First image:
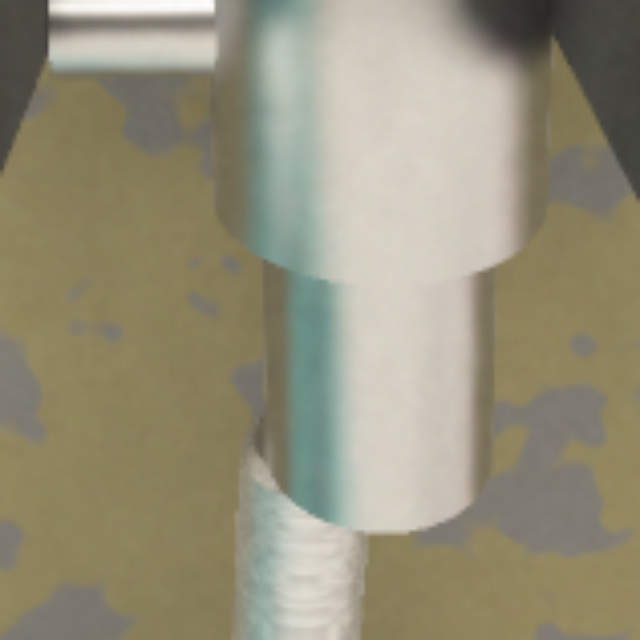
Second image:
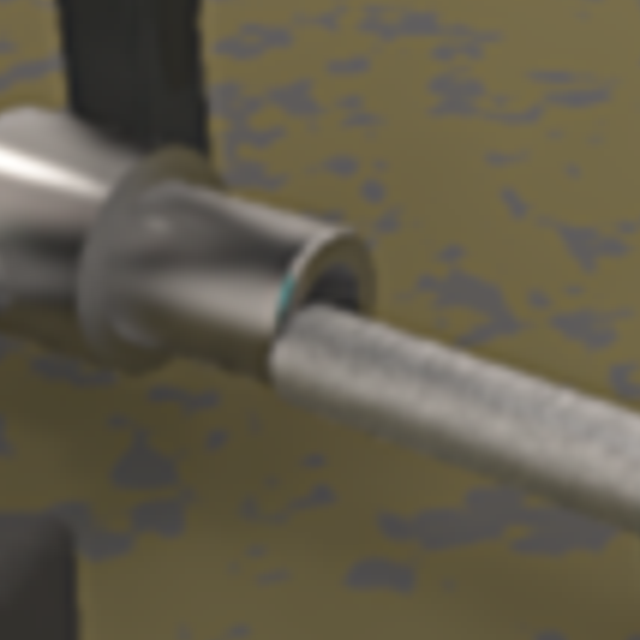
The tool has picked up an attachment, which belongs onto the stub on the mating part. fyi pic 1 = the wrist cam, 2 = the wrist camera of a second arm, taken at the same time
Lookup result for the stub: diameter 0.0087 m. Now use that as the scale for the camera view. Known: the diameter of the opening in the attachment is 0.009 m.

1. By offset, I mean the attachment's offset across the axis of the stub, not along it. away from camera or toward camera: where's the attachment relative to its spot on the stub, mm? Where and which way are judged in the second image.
away from camera, 2.8 mm

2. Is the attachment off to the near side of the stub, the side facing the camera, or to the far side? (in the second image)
far

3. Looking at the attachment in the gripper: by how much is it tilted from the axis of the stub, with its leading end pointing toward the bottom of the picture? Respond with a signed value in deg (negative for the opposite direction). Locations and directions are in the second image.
-2

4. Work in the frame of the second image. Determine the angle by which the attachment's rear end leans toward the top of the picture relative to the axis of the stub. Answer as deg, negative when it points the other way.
-2

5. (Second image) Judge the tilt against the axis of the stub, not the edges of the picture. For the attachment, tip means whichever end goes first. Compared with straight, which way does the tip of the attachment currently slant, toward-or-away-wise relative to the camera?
Away from the camera

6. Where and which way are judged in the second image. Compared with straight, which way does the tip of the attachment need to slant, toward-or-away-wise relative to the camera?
Toward the camera

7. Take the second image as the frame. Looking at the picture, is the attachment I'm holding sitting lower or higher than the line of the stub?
higher

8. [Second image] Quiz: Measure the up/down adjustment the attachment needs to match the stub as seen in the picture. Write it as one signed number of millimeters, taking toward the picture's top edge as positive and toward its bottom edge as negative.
-3.9 mm
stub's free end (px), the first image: (307, 440)
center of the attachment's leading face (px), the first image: (378, 450)
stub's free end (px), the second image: (300, 352)
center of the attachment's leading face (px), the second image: (329, 313)
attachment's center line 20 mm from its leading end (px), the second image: (145, 258)
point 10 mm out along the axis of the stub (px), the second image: (210, 319)
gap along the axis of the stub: 0.6 mm
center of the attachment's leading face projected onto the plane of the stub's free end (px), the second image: (334, 315)
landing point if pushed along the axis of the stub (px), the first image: (378, 458)

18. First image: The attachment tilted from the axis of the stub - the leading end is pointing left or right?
right

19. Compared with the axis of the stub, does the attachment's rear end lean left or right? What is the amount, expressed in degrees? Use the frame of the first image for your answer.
3 degrees left
